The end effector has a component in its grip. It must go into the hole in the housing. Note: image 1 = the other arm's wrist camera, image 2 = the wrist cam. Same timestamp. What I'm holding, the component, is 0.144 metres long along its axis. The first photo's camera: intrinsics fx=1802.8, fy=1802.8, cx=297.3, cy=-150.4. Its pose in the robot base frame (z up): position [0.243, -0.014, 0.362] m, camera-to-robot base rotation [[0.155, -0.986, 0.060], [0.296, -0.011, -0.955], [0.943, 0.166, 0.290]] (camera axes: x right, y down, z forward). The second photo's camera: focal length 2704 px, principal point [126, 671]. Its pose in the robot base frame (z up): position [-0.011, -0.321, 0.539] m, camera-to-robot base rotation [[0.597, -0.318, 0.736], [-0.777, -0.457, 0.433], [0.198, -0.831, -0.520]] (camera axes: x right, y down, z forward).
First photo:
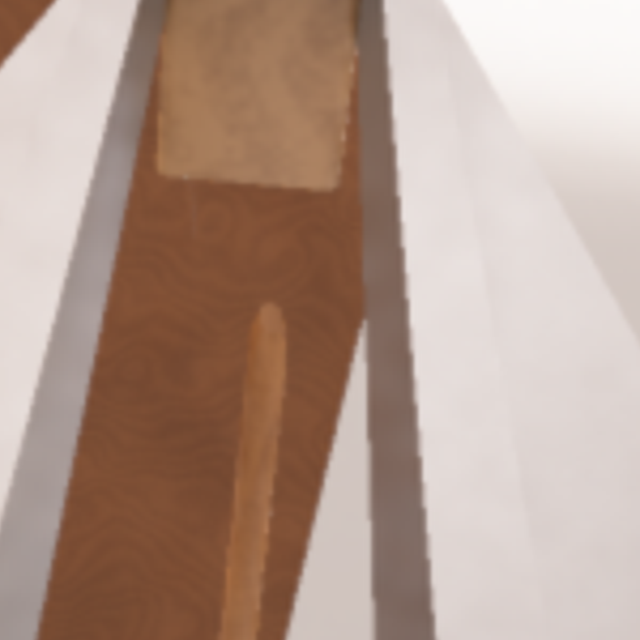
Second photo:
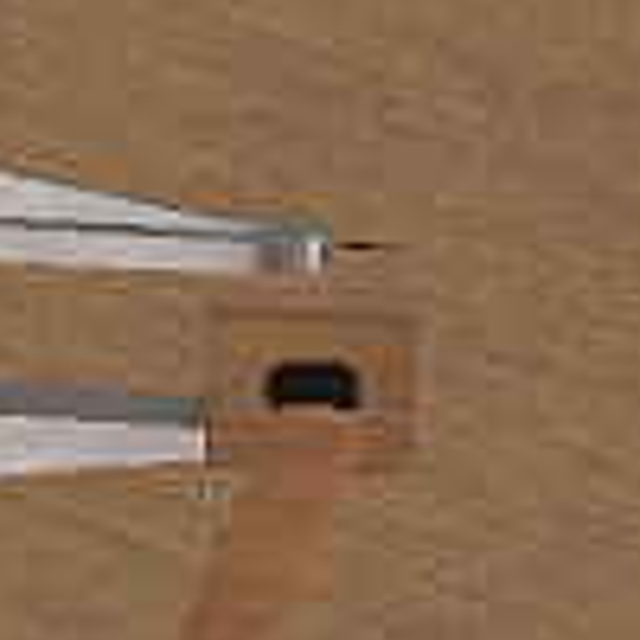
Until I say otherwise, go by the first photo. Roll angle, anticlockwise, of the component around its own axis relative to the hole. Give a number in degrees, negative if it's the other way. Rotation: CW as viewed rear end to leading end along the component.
-5

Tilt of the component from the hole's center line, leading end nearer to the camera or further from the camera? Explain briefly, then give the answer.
Leading end at [271, 317]
30 mm back along its center line: [250, 520]
If it were straight, that would be at [253, 493]
The difference has a component of 29.2 px nearer to the camera
At about 6.91 px/mm, that's 29.2 / 6.91 = 4.2 mm
Its rear end leans asin(4.2 / 30) = 8° that way, so its leading end points further from the camera
Answer: further

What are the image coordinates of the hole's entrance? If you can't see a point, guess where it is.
[253, 111]

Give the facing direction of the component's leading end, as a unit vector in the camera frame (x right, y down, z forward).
[0.09, -0.91, -0.40]

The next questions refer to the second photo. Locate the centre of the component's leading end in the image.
[324, 418]

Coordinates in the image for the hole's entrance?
[312, 390]

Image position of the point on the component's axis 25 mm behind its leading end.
[295, 485]

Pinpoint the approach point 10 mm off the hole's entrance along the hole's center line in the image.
[316, 412]

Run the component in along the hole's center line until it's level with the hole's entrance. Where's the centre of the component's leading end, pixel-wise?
[314, 353]

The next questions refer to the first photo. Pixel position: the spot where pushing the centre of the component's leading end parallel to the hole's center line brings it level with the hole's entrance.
[292, 114]
